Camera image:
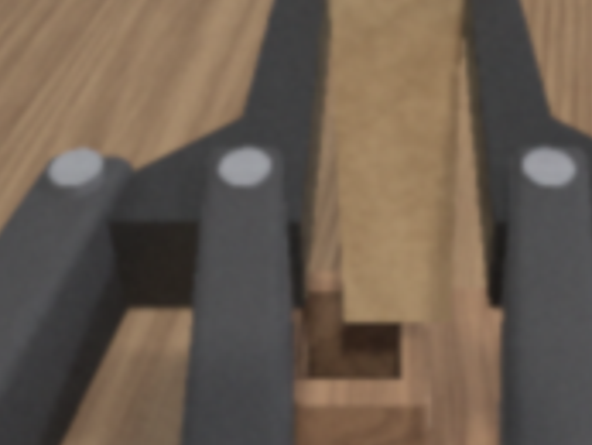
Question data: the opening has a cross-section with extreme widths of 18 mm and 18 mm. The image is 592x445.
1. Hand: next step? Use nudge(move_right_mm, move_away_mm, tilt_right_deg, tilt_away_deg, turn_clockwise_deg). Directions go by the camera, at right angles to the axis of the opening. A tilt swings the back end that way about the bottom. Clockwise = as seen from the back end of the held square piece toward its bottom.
nudge(-8.2, 1.2, 0, 0, 0)
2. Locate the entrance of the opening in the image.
(350, 333)
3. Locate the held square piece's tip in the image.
(397, 278)
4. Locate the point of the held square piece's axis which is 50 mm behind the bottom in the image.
(397, 37)
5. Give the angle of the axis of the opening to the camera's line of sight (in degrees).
37.5 degrees
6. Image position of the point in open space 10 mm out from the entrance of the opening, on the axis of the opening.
(349, 295)
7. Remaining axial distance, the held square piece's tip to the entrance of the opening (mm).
15 mm
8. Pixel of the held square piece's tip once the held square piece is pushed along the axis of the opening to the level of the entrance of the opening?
(397, 338)
